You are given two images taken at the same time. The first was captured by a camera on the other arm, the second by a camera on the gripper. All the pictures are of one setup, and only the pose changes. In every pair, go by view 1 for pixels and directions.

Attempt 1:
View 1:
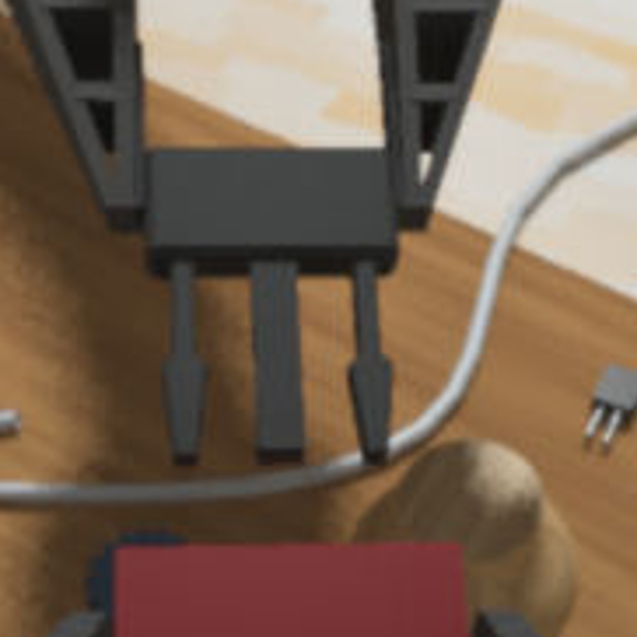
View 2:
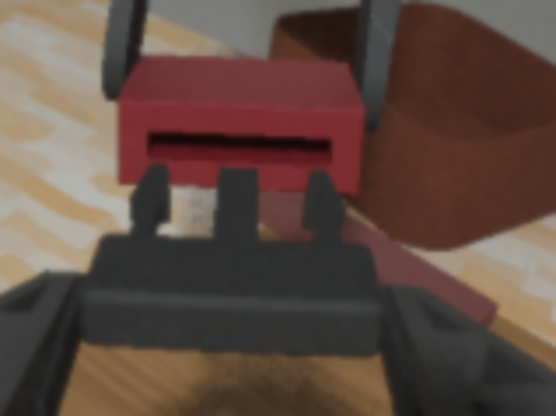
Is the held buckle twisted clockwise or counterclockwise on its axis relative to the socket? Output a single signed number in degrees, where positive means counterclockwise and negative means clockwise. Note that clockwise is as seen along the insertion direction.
0
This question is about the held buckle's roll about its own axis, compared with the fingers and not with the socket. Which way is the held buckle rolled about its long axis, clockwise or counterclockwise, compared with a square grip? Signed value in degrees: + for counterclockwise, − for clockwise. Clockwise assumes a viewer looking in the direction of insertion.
0
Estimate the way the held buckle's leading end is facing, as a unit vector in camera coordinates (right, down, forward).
[0.04, 0.96, -0.28]

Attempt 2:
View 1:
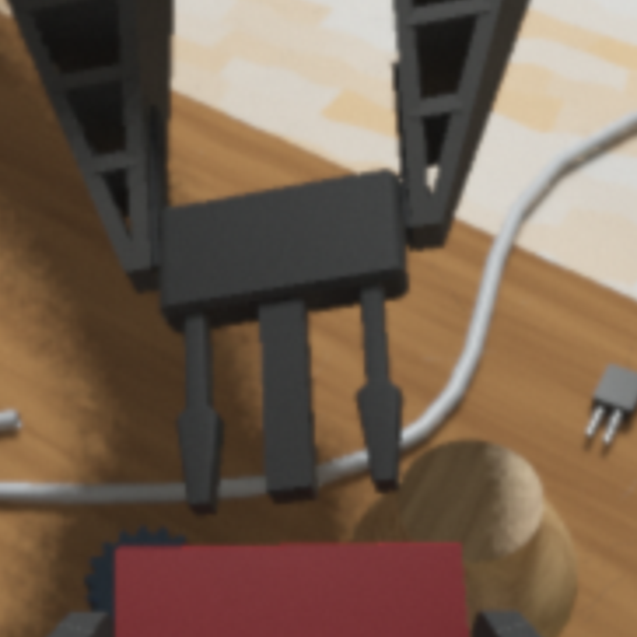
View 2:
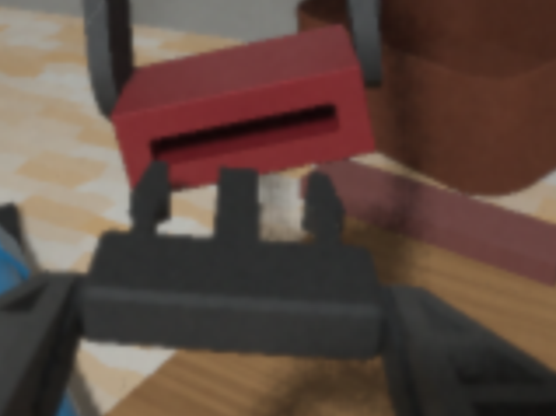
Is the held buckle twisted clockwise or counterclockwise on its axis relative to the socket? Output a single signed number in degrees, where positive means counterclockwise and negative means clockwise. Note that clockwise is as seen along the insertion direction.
-16
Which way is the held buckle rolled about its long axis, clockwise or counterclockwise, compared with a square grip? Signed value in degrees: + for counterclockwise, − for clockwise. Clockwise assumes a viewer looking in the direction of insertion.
-2
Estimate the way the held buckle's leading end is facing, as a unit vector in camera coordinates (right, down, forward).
[0.04, 0.96, -0.28]

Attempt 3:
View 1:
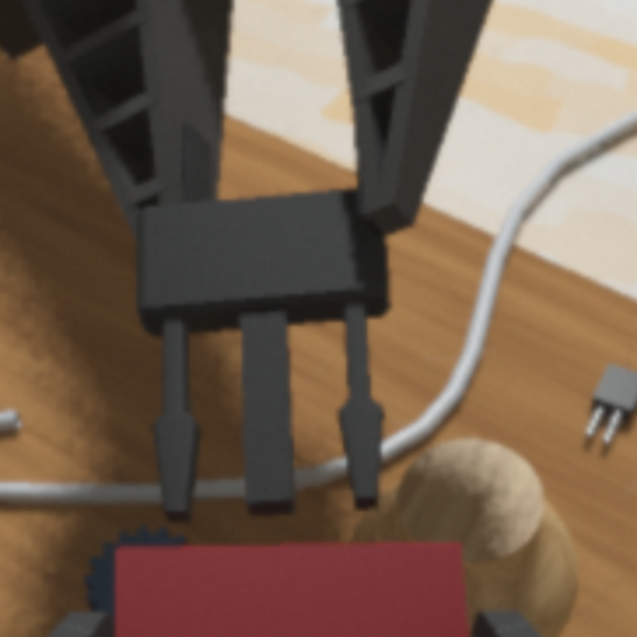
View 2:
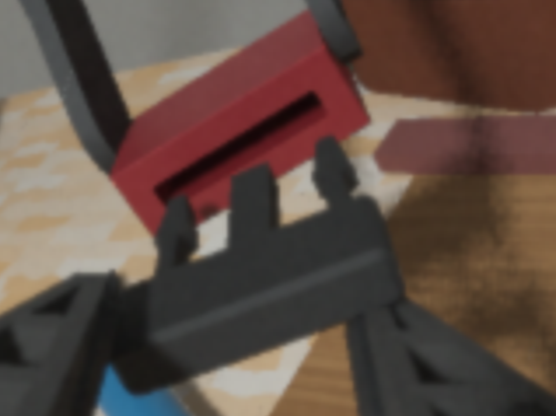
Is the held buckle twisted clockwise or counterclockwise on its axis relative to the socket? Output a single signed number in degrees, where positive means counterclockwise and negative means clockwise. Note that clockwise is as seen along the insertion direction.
-9
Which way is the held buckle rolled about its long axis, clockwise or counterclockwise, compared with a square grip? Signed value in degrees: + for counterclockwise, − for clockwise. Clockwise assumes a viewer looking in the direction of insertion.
26
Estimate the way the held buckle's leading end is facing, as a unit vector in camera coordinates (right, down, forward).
[0.03, 0.96, -0.28]

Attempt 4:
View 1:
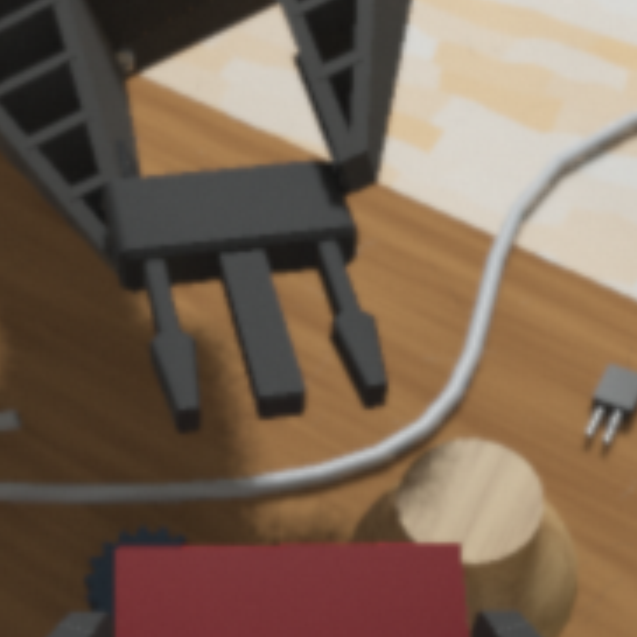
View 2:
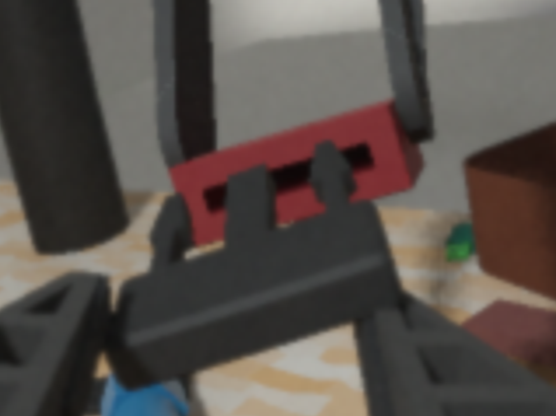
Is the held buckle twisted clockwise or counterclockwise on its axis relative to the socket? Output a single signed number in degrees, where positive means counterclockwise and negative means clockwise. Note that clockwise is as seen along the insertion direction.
1
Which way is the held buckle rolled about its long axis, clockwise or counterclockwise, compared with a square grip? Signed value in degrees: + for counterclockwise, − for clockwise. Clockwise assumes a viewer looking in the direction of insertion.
23
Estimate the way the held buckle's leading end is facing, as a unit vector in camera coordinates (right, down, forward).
[0.21, 0.82, -0.53]

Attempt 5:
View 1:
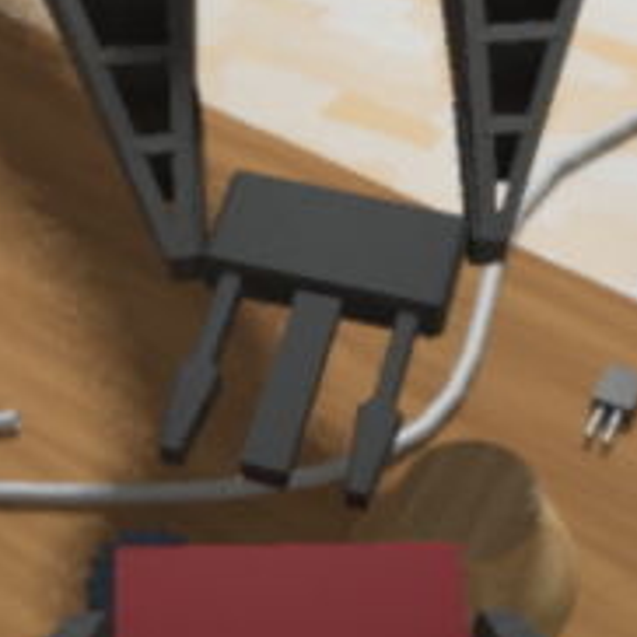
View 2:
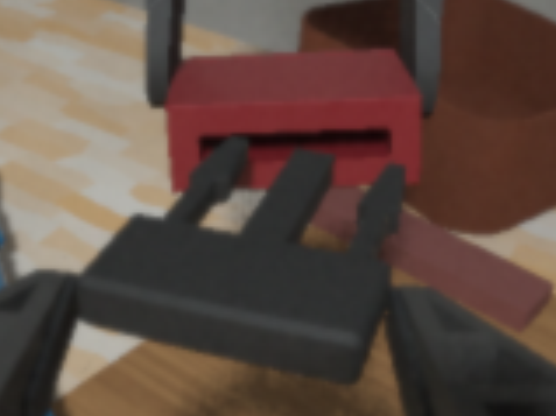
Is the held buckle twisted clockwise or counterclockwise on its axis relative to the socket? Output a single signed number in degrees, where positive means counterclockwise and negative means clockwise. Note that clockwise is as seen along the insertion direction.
-5
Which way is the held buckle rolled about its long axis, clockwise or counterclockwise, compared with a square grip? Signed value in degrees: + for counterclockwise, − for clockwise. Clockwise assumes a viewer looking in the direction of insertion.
1
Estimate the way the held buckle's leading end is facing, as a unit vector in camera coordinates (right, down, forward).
[-0.27, 0.89, -0.36]

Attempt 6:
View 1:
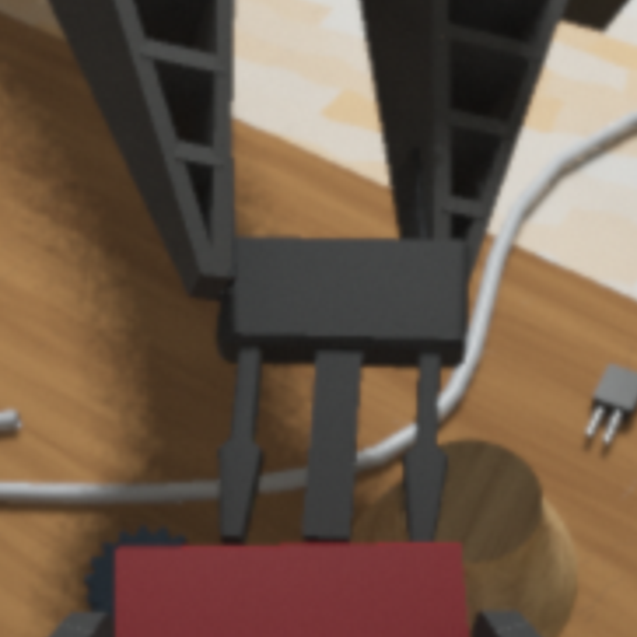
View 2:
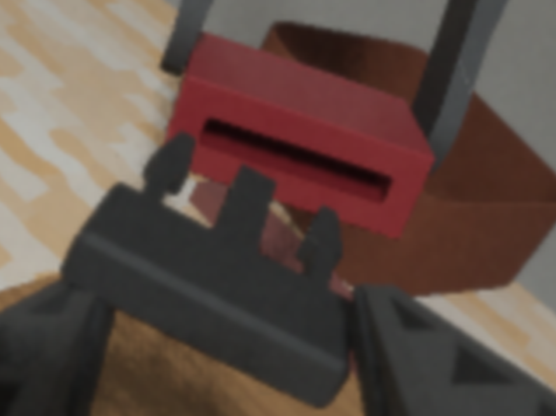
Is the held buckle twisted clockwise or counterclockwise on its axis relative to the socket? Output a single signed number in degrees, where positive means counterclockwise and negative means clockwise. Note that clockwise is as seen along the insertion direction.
-8
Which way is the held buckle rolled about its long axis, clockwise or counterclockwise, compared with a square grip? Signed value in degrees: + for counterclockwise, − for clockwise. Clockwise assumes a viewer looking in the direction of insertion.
-24
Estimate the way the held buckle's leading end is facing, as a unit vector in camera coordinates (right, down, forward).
[-0.08, 0.95, -0.31]
